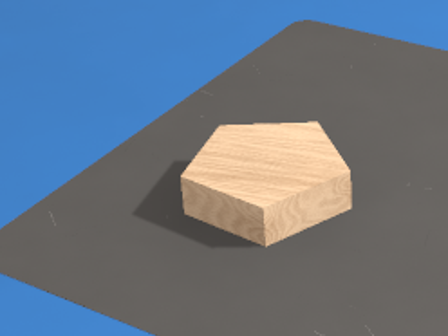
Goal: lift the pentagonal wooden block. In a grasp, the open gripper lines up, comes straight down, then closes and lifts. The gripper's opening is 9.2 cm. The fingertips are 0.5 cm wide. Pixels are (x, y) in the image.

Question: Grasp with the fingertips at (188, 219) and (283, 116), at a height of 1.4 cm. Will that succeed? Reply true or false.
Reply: true
